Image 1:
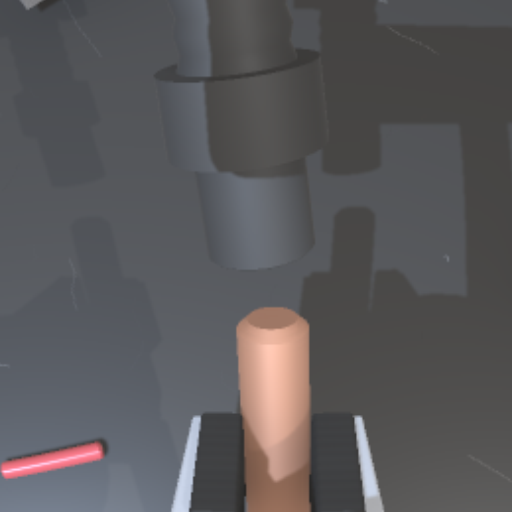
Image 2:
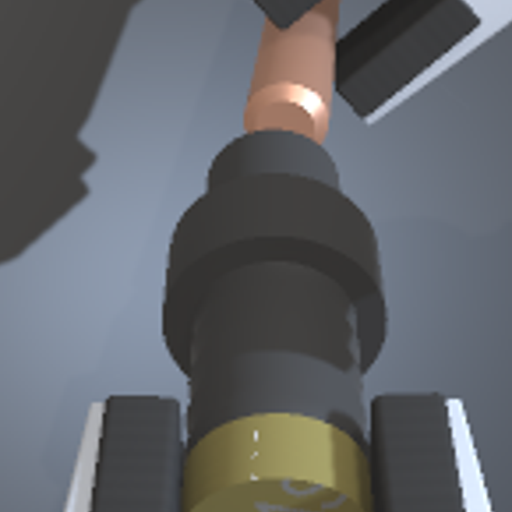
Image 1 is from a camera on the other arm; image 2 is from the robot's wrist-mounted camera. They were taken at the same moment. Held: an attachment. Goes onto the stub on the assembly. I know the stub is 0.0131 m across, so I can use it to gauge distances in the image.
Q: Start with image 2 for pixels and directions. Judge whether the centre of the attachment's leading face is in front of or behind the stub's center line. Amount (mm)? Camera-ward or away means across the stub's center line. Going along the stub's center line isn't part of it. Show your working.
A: Image 2: leading end at [273, 184], stub at [285, 127]
Image 1: leading end at [261, 247], stub at [272, 317]
Let g be the gap along the axis, d the offset away from image 2's camera, and s the offset to the right in image 2
s ≈ -0.4 mm
In image 2 it looks 8.5 mm out along the axis: 0.47 g + 0.88 d = 8.5
In image 1 it looks 12.5 mm out along the axis: 0.89 g + 0.35 d - 0.29 s = 12.5
Solving: g = 12.8 mm, d = 2.8 mm
So: Behind, 2.8 mm
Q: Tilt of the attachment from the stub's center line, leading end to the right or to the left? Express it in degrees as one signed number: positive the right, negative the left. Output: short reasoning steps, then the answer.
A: Leading end at [273, 184]
50 mm back along its center line: [275, 418]
If it were straight, that would be at [237, 402]
The difference has a component of 40.3 px to the right
At about 8.95 px/mm, that's 40.3 / 8.95 = 4.5 mm
Its tail end leans asin(4.5 / 50) = 5° that way, so its leading end points to the left
So: -5
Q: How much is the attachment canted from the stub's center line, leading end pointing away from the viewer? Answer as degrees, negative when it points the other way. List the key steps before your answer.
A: Leading end at [273, 184]
50 mm back along its center line: [275, 418]
If it were straight, that would be at [237, 402]
The difference has a component of 11.4 px away from the viewer
At about 6.66 px/mm, that's 11.4 / 6.66 = 1.7 mm
Its tail end leans asin(1.7 / 50) = 2° that way, so its leading end points toward the viewer
So: -2
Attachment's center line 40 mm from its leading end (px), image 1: [231, 21]
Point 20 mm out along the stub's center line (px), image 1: [268, 213]
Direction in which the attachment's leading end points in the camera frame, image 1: [0.12, 0.97, 0.21]
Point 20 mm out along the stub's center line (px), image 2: [274, 193]
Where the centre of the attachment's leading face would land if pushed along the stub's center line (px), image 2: [279, 143]
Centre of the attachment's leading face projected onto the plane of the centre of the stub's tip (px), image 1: [263, 311]
